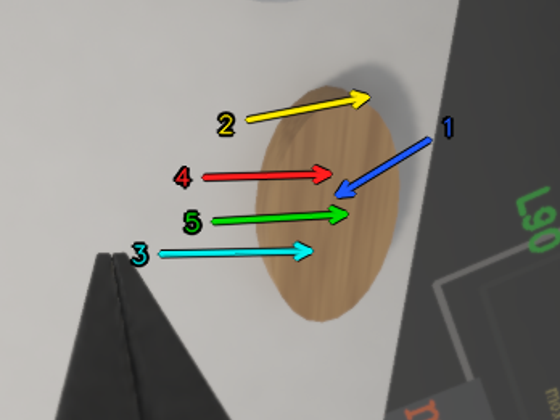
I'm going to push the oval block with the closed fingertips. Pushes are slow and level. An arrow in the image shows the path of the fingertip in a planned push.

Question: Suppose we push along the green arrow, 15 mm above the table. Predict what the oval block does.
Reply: It slides along with almost no turn.
